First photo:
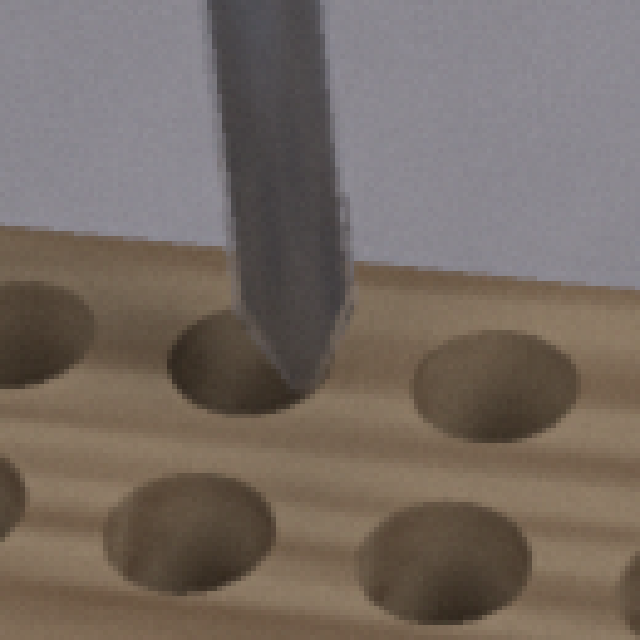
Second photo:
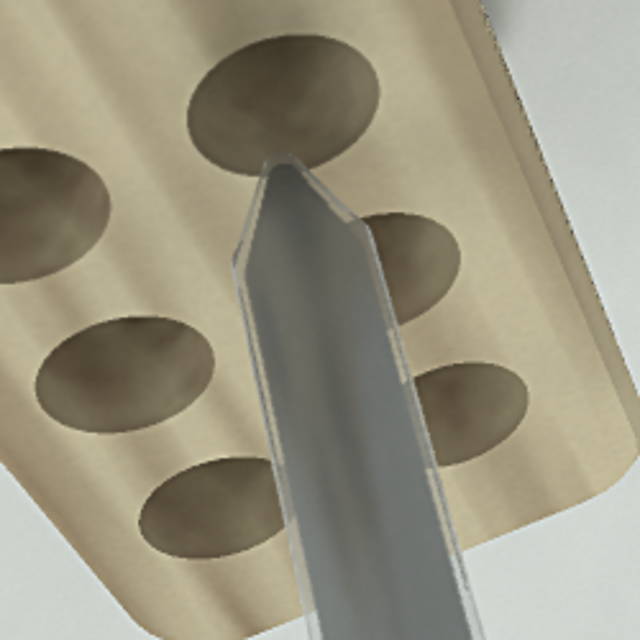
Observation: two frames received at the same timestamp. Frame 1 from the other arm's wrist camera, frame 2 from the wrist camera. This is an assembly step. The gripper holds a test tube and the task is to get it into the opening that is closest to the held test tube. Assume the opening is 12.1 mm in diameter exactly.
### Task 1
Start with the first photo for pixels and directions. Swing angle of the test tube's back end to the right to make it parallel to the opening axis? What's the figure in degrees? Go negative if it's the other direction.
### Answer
+1

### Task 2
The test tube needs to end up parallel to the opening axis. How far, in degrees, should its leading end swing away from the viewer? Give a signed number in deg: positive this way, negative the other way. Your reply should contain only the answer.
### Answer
-1

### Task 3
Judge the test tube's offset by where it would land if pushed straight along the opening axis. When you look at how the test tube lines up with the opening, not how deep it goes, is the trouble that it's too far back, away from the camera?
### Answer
No

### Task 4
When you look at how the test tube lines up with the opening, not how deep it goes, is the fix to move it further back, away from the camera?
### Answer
Yes

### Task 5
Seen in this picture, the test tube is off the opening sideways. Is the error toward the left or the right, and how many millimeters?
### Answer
Toward the right, 3.6 mm

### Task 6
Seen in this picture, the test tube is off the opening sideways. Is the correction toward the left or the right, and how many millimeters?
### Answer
Toward the left, 3.6 mm

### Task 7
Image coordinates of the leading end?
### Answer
(303, 381)

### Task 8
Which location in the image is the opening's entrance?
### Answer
(250, 359)

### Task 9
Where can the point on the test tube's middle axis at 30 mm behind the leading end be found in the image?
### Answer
(268, 47)

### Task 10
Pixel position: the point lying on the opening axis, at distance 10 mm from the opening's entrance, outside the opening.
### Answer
(239, 254)

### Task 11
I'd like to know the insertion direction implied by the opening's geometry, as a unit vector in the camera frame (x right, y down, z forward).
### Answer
[0.07, 0.69, 0.72]

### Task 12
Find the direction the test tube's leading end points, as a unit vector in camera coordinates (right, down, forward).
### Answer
[0.08, 0.68, 0.73]

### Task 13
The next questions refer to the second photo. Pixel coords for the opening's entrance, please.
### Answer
(284, 107)

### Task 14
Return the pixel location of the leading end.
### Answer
(280, 164)

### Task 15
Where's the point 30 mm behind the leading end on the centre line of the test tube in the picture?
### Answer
(380, 572)

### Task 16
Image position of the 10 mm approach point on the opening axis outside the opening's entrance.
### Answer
(317, 226)

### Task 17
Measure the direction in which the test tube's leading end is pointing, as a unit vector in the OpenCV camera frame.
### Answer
[-0.24, -0.63, 0.74]

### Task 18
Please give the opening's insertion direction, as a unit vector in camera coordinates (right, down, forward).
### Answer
[-0.25, -0.63, 0.74]

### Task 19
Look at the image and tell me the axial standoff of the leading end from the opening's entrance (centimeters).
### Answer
0.02 cm

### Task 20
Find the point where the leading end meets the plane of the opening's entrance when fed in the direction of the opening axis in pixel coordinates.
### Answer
(279, 162)

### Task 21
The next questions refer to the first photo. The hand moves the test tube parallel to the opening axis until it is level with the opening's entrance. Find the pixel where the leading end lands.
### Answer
(304, 383)
